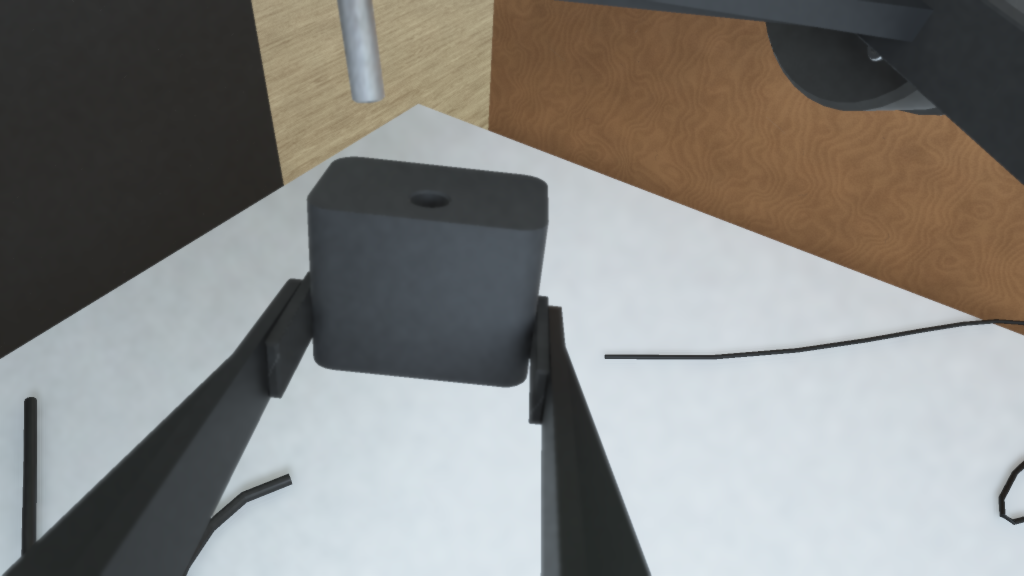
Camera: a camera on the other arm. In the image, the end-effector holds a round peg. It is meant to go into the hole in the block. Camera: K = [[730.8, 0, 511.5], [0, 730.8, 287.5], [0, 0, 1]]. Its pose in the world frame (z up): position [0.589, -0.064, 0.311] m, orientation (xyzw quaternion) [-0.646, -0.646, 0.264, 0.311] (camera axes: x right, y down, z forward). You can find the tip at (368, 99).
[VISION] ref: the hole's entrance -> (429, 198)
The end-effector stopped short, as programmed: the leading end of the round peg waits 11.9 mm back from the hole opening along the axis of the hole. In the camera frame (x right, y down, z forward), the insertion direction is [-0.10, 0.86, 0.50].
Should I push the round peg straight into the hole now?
Not yet. Tilt the round peg's back end 8.4 deg right and 3.0 deg toward the camera, pivoting on its tip. Move the round peg 11 mm right and 15 mm toward the camera. Then guide it straight in.
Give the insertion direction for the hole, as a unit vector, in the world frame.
[0.21, -0.05, -0.98]
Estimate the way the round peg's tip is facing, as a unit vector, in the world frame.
[0.24, 0.10, -0.96]
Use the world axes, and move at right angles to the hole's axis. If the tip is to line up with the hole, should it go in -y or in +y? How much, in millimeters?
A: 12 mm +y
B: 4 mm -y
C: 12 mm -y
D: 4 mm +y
A
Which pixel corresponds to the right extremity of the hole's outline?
(448, 199)
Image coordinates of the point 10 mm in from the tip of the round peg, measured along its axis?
(360, 40)
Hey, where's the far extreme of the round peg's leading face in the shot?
(369, 96)
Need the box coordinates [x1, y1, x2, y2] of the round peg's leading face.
[354, 96, 382, 103]
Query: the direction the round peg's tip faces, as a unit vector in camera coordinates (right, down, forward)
[0.05, 0.88, 0.47]
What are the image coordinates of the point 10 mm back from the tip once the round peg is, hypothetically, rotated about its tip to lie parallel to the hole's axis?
(369, 41)
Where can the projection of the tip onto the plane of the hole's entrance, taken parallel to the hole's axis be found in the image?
(368, 163)
